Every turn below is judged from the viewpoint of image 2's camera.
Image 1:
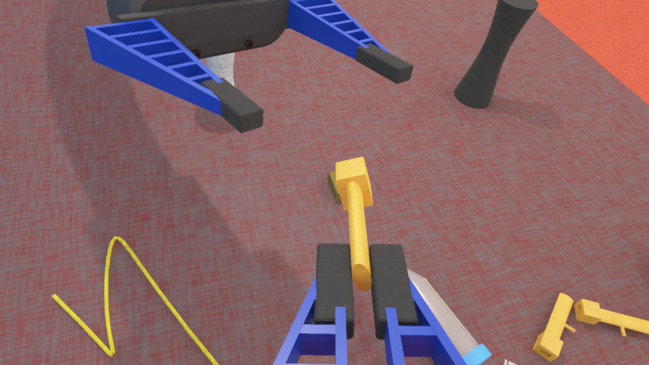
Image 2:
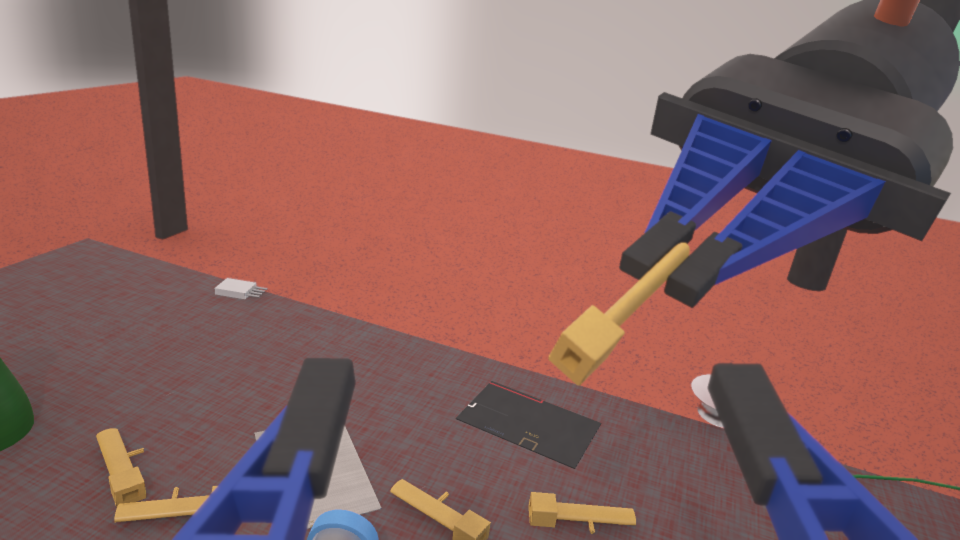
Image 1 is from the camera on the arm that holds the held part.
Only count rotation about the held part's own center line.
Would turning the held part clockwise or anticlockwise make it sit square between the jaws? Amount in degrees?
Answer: 15° anticlockwise

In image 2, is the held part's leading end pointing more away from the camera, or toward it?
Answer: toward
